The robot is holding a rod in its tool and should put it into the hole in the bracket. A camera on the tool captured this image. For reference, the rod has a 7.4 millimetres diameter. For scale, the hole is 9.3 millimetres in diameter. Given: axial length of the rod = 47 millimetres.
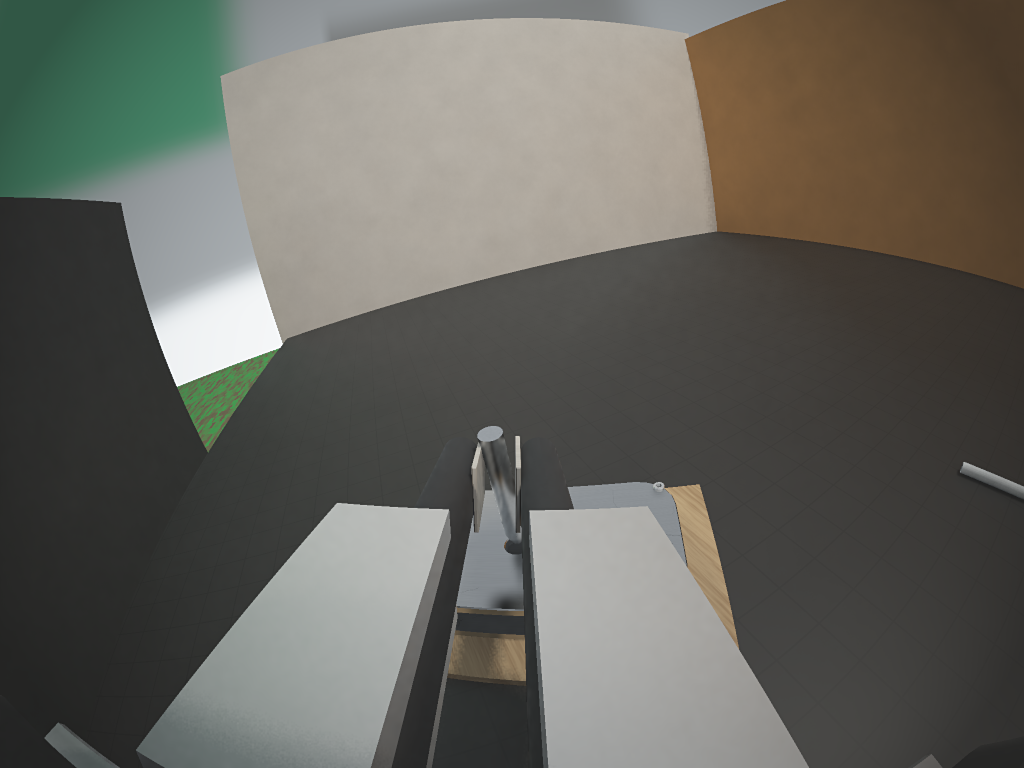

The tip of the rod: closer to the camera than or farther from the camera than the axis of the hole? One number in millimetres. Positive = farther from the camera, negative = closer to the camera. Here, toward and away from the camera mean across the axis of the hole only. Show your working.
Bottom at [517, 538], hole at [518, 544]
Gap along the axis ≈ 2.8 mm
Pushed straight in, it lands at [519, 544]
Its miss has a component of 0.3 px closer to the camera
Scale that way ≈ 1.97 px/mm
Offset = 0.3 / 1.97 = 0.2 mm
So: -0.2
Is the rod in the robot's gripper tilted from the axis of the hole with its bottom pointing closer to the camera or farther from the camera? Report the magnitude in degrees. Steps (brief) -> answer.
If it were straight, the rod would be seen about 46° from end-on
It's seen about 41° from end-on
Its upper end leans 46 - 41 = 5° closer to the camera, so its bottom points farther from the camera
So: 5 degrees farther
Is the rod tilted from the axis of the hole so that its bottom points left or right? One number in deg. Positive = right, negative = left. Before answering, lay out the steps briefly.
Bottom at [517, 538]
30 mm back along its center line: [501, 476]
If it were straight, that would be at [499, 472]
The difference has a component of 0.1 px right
At about 3.27 px/mm, that's 0.1 / 3.27 = 0.0 mm
Its upper end leans asin(0.0 / 30) = 0° that way
So: 0
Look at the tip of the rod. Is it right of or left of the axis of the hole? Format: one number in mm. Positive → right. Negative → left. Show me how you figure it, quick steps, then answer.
Bottom at [517, 538], hole at [518, 544]
Gap along the axis ≈ 2.8 mm
Pushed straight in, it lands at [519, 544]
Its miss has a component of 1.1 px right
Scale that way ≈ 2.83 px/mm
Offset = 1.1 / 2.83 = 0.4 mm
So: 0.4
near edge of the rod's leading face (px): [518, 543]
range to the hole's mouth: 15.2 cm
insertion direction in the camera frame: [0.19, 0.90, 0.40]
